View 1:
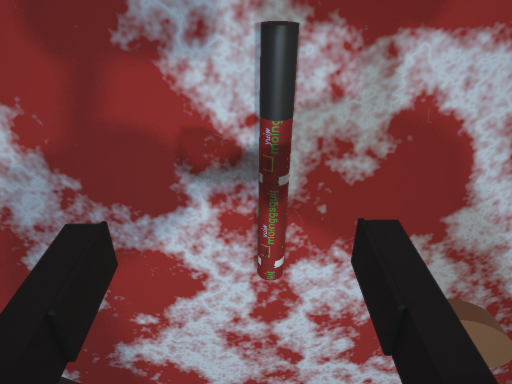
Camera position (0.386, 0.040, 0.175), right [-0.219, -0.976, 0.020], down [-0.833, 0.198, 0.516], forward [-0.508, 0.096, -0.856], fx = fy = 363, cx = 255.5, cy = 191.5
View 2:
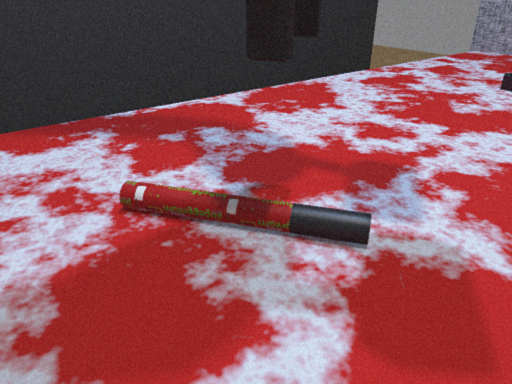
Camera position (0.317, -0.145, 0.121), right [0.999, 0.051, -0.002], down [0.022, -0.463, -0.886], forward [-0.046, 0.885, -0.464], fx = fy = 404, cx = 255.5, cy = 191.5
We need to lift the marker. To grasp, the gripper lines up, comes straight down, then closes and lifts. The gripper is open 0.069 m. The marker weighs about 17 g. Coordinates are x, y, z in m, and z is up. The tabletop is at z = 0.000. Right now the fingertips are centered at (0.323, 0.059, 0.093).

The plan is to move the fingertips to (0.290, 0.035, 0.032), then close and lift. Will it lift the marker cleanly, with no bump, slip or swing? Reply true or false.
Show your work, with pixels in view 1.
Open fingertips: (232, 204) and (378, 202)
Their height above the table: 0.032 m
Way in: clear.
Between the pads: nothing. They close 0.016 m short of it.
Answer: false
